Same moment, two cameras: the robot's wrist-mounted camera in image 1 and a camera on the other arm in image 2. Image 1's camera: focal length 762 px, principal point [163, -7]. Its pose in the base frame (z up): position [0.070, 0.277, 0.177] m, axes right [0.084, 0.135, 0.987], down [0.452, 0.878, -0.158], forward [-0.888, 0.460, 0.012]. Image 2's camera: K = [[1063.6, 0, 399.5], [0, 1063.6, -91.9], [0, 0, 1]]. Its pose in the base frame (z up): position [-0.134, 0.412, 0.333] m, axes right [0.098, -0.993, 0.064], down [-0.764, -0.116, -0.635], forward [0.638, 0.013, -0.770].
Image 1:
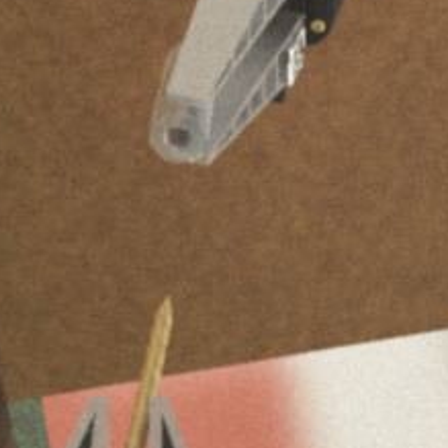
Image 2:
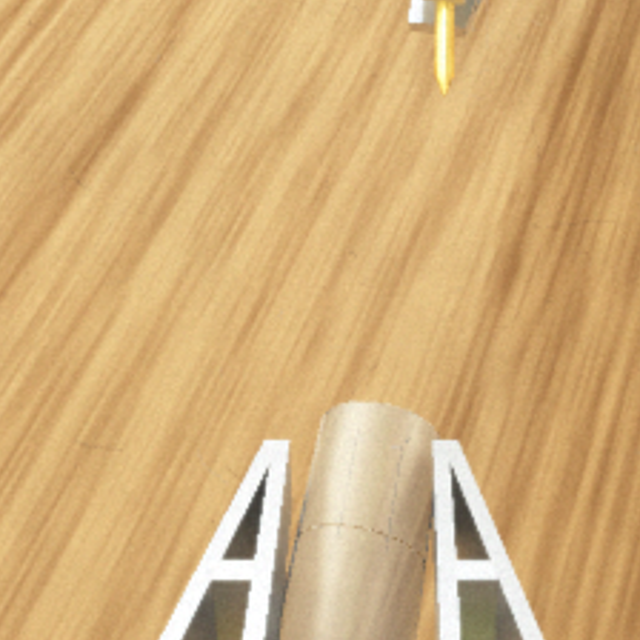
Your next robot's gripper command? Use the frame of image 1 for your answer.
Tilt the held workpiece's tail end 3 deg right and 7 deg towards the camera, pivoting on its tip. Shift the held workpiece 4.3 mm left and 2.0 mm away from the camera. Then slide it straight in.
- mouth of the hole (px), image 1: [177, 138]
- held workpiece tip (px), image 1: [168, 296]
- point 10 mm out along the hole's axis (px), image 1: [173, 161]
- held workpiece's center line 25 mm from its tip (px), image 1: [141, 416]
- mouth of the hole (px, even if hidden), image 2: [381, 431]
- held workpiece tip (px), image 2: [444, 95]
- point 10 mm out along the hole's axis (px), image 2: [393, 361]
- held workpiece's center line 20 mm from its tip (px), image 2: [445, 20]
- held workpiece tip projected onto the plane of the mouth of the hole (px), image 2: [390, 416]
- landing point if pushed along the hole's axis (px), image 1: [194, 135]
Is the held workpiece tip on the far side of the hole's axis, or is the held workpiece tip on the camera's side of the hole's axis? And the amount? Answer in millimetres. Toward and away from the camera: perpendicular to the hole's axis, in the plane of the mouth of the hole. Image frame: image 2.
camera's side, 4.7 mm
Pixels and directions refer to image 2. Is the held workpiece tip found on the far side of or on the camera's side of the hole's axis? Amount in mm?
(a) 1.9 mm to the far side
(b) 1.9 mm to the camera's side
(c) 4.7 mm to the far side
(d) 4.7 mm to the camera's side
d
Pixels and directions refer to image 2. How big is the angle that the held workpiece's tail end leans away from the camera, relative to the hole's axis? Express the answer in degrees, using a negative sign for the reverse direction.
5
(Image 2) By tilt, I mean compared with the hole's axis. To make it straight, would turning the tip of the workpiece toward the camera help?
No
